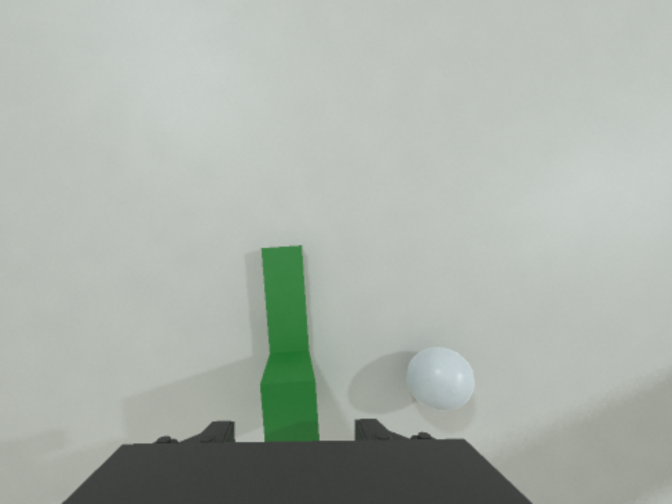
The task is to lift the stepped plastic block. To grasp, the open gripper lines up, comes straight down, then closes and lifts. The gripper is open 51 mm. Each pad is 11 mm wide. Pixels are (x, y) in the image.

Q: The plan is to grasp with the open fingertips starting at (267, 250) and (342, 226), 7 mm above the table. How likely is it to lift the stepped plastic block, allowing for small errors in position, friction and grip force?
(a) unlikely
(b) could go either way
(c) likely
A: a
